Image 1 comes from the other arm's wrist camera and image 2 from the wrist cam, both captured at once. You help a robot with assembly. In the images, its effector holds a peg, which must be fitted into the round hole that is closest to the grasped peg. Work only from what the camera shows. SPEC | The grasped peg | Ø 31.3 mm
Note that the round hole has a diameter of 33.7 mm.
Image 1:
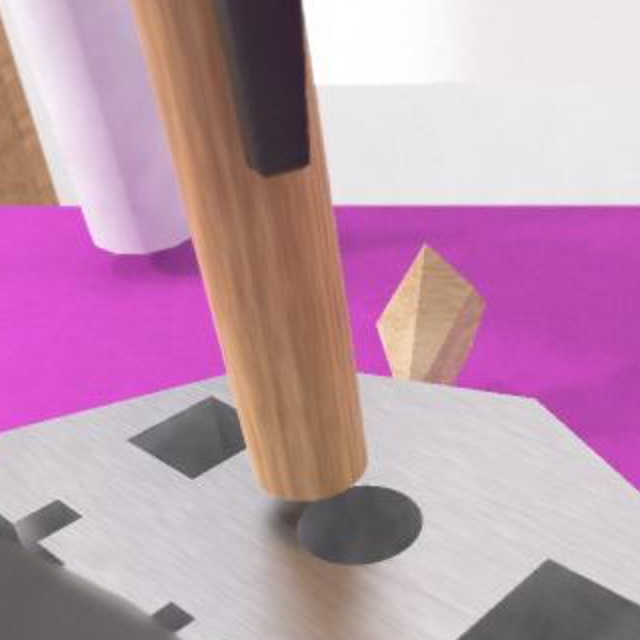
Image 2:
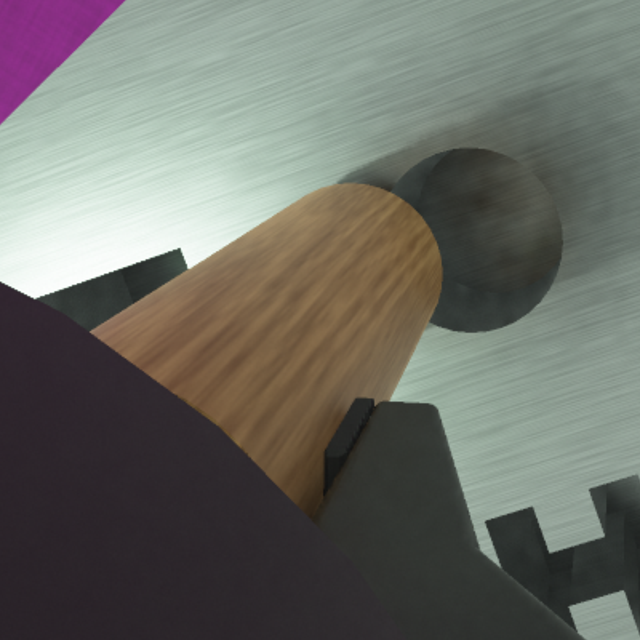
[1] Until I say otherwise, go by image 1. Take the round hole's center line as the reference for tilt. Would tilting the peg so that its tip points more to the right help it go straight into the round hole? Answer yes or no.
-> no
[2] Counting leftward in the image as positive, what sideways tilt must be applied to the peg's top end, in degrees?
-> -2°
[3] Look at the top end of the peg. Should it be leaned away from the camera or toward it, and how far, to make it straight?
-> Away from the camera, 3 degrees
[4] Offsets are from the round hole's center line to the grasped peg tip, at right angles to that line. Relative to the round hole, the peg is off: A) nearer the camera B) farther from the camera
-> B
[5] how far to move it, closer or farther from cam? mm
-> closer, 17 mm
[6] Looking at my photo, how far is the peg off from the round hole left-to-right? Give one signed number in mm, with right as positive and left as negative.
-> -11 mm
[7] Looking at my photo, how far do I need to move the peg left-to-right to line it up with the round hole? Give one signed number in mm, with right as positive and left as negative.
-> +11 mm
